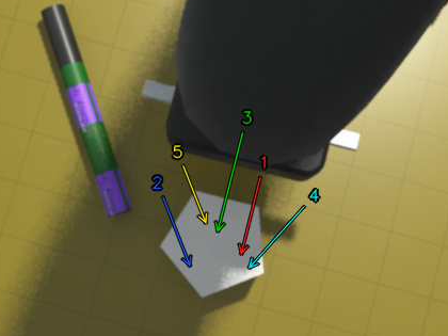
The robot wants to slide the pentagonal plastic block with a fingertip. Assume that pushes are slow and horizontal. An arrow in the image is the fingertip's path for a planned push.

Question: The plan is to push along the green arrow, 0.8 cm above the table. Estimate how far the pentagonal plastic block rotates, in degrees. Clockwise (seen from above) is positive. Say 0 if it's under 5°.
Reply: 0
